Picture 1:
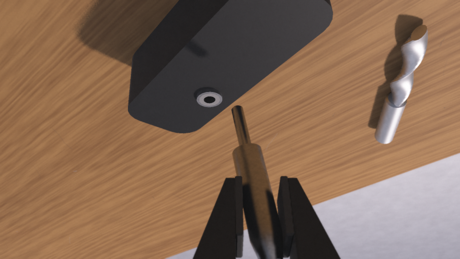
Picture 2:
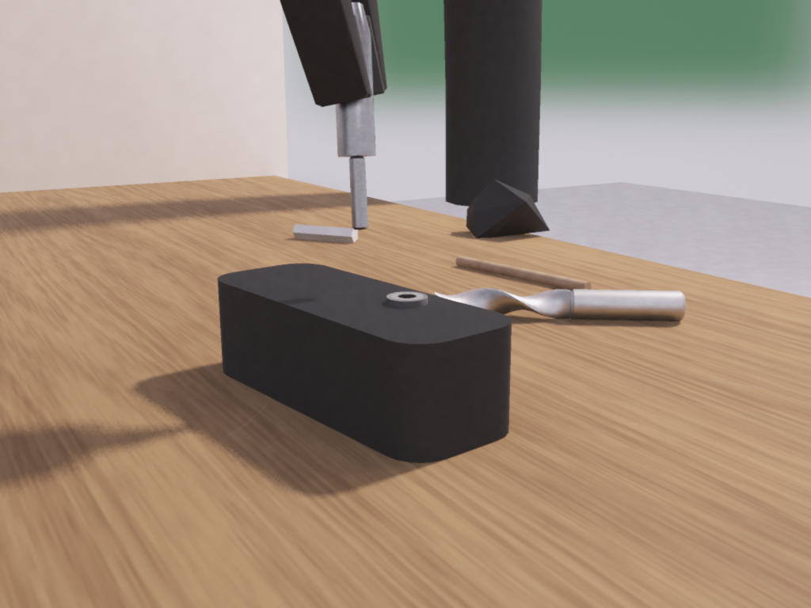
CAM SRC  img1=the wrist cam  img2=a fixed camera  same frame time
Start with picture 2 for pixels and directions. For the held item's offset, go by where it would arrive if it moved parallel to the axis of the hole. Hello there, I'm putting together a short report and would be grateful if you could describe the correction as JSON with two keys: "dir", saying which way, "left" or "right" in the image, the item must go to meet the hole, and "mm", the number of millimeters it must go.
{"dir": "right", "mm": 11.2}
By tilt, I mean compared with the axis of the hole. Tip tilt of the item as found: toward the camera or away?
As found, the tip is tilted 7° toward the camera.
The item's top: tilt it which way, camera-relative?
Toward the camera.
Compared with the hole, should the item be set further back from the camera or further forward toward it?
Further forward
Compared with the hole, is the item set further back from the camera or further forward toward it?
Further back
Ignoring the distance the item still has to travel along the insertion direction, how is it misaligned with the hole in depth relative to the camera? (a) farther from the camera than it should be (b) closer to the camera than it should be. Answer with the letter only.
a
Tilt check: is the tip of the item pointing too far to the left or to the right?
right
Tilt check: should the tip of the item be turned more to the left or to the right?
left
